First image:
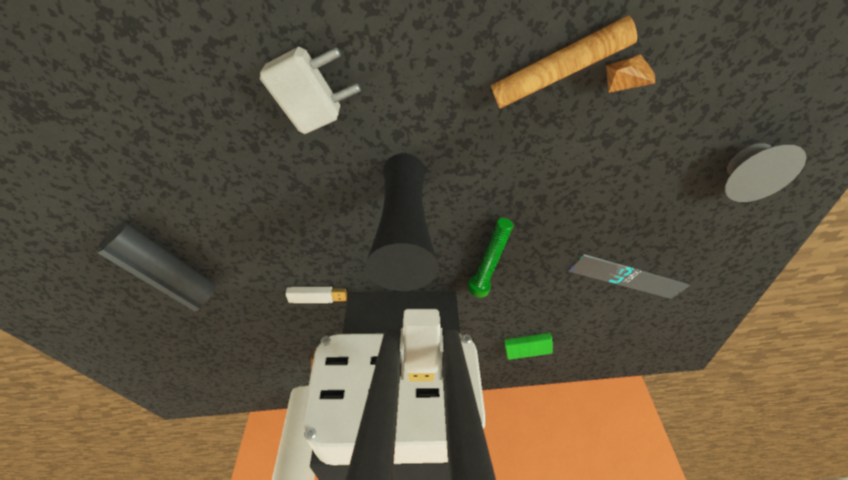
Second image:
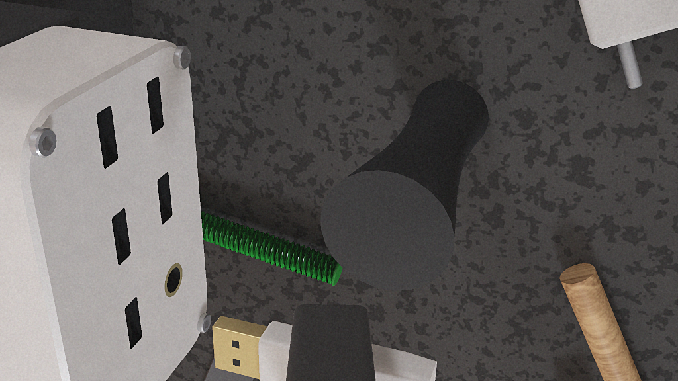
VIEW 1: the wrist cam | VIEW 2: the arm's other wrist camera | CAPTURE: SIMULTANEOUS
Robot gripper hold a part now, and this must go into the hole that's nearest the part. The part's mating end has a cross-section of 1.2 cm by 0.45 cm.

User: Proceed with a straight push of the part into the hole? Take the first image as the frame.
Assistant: No. Move the part 3.4 mm right and 2.9 mm to the far side. Then guide it straight in.
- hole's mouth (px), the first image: (427,392)
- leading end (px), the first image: (421,377)
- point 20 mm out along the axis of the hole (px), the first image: (428,375)
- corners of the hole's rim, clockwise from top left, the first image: (415,388), (439,387), (439,397), (415,398)
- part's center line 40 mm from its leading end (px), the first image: (421,331)
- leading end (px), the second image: (217,341)
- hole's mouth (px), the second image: (133,323)
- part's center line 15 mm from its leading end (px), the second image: (278,356)
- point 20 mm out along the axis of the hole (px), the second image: (207,342)
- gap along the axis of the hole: 24.2 mm
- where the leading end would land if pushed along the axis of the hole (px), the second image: (125,317)
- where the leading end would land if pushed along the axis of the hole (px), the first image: (420,397)
